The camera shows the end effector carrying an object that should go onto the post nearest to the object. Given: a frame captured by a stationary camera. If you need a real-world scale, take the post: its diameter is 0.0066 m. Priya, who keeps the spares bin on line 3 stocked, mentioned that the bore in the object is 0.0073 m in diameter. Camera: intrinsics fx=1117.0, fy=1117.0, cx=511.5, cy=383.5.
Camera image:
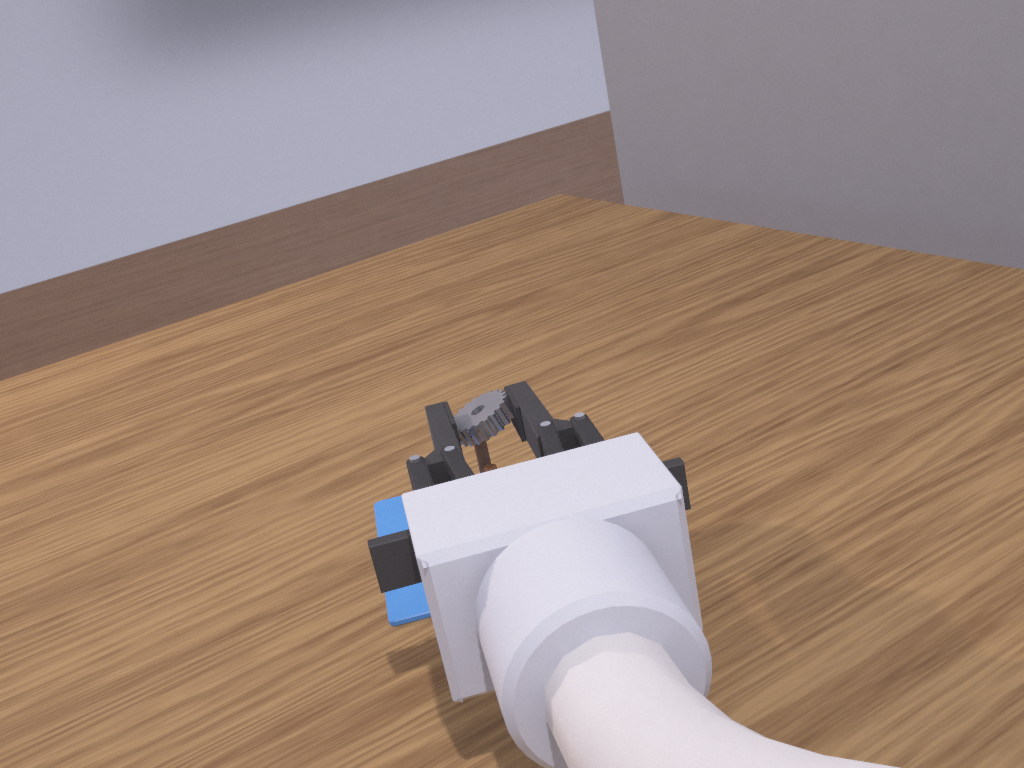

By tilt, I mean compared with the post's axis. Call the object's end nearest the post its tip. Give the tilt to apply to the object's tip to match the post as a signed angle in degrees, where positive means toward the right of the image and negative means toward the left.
-20°
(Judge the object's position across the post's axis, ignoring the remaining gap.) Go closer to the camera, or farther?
Closer.
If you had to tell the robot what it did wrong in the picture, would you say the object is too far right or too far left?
I'd say it's too far right.
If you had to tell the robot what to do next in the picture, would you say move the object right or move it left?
I'd say move it left.
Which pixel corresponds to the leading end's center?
(487, 425)
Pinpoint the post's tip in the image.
(489, 467)
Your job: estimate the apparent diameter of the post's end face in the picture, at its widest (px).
14
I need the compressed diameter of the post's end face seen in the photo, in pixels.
6
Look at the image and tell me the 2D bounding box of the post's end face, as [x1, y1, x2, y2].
[482, 463, 496, 470]
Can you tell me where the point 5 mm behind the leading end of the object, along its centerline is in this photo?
(482, 417)
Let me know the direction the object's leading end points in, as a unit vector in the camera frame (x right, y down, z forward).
[0.51, 0.77, 0.37]
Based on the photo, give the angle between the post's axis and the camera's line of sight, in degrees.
64
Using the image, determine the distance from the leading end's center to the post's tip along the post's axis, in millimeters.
20.5
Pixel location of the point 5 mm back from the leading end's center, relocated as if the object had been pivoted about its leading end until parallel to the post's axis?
(485, 415)
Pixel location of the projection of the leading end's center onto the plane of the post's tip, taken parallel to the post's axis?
(496, 463)
